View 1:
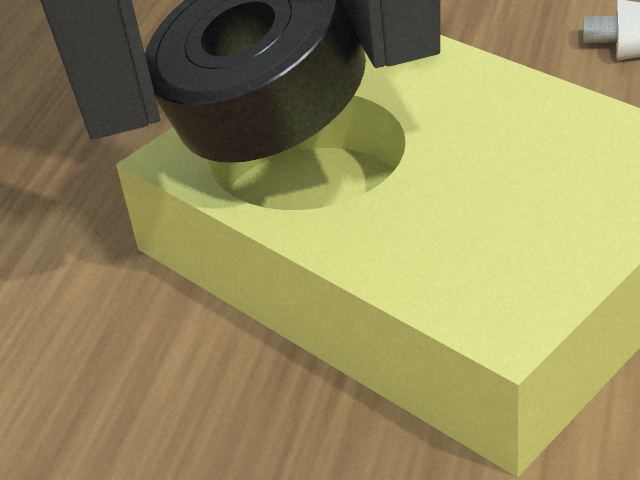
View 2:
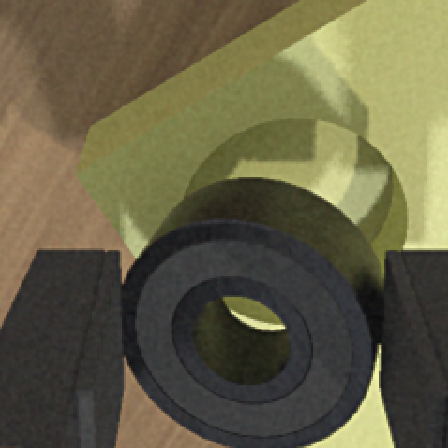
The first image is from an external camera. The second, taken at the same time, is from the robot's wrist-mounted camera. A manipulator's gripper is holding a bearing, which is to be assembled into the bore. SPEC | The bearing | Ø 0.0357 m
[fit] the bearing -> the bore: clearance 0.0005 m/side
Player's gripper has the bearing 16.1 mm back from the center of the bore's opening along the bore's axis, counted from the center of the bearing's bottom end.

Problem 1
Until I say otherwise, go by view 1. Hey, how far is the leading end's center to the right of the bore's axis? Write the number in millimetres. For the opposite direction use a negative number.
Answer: -5

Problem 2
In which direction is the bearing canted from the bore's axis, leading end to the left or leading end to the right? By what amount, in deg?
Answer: 16 deg right

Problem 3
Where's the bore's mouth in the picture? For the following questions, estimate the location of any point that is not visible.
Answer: [306, 147]

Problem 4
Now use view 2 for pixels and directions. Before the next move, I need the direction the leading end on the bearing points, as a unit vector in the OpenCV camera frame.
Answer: [0.27, -0.29, 0.92]

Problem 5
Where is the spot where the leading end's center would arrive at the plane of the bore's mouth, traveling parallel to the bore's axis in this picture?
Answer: [259, 238]

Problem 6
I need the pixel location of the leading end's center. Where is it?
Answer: [264, 289]

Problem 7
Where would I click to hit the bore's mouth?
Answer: [293, 225]

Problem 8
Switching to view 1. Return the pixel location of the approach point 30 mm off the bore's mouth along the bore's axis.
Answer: [287, 4]

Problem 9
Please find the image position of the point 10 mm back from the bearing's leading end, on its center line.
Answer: [246, 45]

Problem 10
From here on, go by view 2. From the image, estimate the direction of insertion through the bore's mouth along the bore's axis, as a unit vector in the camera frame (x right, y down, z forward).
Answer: [-0.01, -0.28, 0.96]

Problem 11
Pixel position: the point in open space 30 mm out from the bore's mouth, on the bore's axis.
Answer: [312, 326]

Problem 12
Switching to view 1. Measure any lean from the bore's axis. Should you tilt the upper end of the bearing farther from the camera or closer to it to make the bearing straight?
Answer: farther

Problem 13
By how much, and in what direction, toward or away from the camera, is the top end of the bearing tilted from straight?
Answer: 4° toward the camera

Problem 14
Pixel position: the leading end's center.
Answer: [269, 88]

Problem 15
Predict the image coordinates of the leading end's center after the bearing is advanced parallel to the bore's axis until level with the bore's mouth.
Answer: [280, 161]

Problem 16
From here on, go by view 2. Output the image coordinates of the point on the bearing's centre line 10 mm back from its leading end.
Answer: [247, 326]

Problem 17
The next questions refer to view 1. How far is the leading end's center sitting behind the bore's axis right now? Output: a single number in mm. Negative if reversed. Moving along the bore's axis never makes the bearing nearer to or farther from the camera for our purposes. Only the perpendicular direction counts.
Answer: -3

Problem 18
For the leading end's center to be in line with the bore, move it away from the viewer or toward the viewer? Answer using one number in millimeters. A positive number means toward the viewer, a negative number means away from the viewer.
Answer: -3

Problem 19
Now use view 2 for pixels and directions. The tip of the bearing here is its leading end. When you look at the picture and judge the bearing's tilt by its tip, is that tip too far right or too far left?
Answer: The tip is too far right.

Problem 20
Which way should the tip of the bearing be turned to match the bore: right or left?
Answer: Left
